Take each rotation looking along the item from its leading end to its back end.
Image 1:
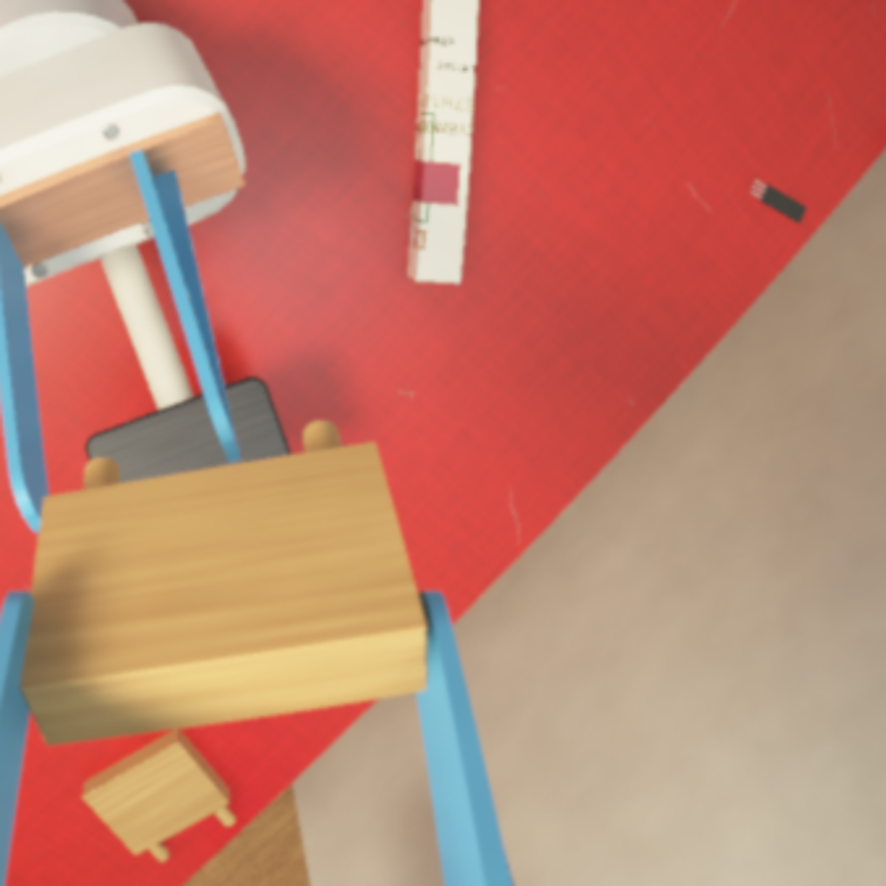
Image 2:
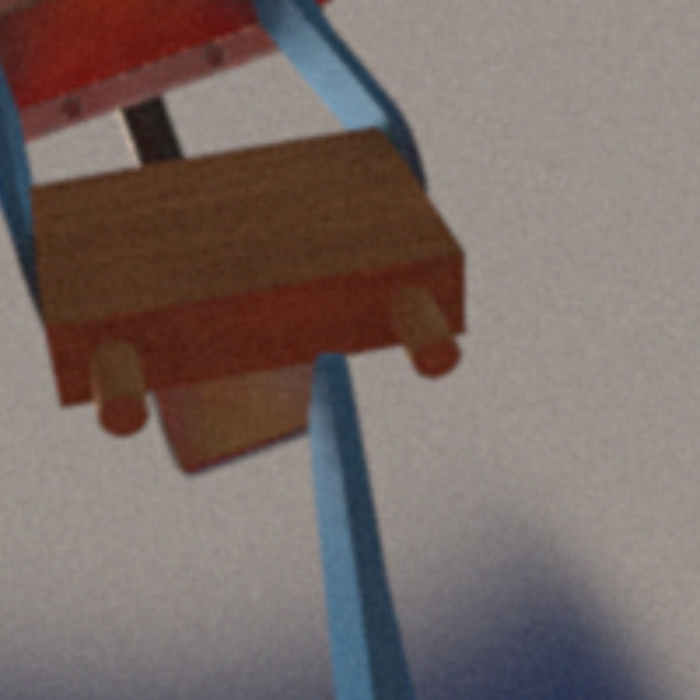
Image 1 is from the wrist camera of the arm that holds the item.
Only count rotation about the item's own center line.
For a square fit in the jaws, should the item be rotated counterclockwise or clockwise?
Counterclockwise
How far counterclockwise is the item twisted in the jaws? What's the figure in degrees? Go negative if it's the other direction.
-9.5
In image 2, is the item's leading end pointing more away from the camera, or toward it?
Toward
